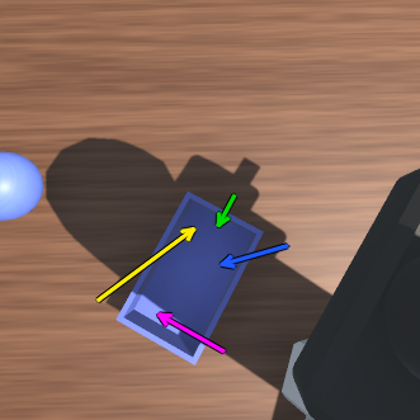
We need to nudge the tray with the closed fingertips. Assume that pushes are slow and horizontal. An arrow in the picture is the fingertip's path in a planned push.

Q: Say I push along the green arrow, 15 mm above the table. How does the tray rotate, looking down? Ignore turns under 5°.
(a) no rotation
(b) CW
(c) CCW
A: a
